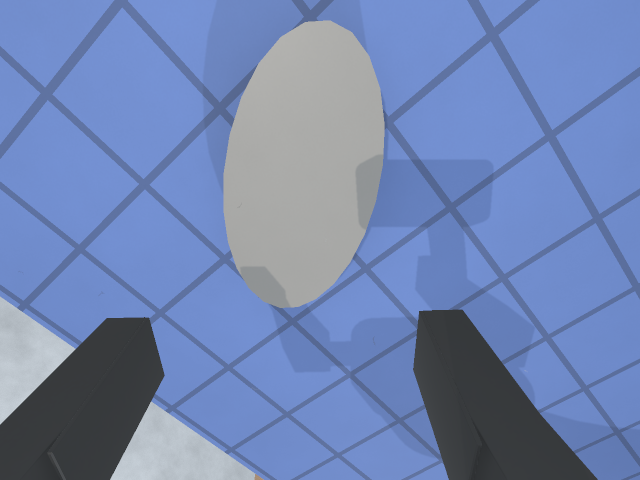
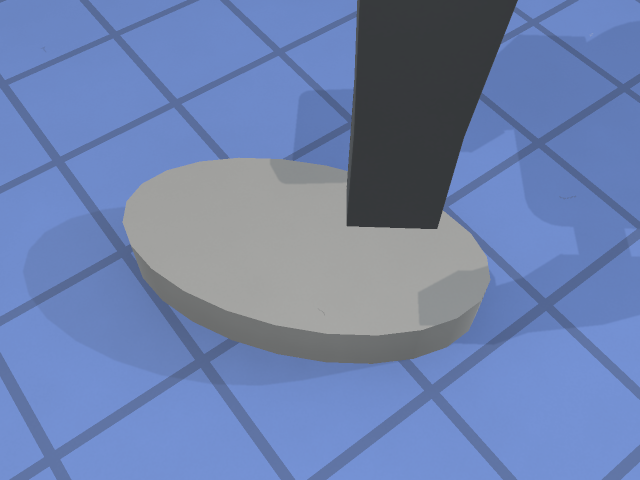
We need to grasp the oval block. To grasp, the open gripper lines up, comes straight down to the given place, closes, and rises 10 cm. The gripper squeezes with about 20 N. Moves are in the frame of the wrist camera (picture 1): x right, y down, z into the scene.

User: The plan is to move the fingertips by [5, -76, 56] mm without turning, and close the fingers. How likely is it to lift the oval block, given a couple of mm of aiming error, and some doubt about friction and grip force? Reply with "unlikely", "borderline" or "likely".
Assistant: borderline
